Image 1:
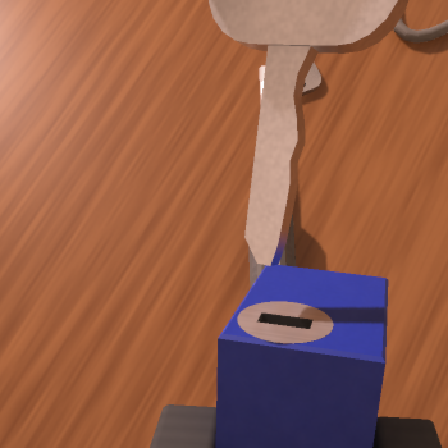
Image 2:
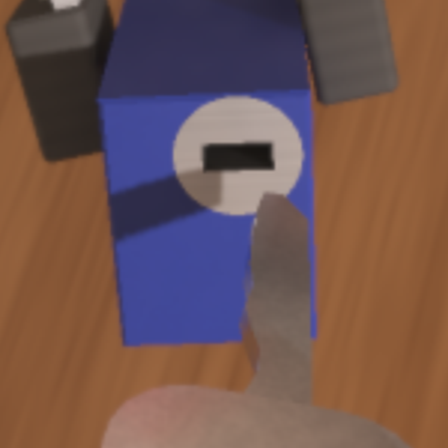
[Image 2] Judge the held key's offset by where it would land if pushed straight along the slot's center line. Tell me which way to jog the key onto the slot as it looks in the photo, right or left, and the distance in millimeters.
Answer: Left, 3 millimeters

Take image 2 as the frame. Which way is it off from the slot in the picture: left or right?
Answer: Right

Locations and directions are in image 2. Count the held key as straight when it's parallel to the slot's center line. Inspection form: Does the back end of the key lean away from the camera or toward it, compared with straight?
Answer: The back end leans 11° away from the camera.

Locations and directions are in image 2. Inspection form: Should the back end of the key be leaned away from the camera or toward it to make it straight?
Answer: The back end should be leaned 11° toward the camera.

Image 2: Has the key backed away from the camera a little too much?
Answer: Yes

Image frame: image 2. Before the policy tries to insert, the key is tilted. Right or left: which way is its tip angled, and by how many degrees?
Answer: Right, 2 degrees

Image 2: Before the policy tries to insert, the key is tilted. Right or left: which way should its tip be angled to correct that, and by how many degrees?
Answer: Left, 2 degrees

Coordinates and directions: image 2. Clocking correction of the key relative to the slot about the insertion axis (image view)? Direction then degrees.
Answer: CCW 15 deg

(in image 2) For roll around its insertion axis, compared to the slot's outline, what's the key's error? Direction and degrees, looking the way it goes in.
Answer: Clockwise 15°

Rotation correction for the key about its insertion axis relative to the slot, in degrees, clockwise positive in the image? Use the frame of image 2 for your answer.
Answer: -15
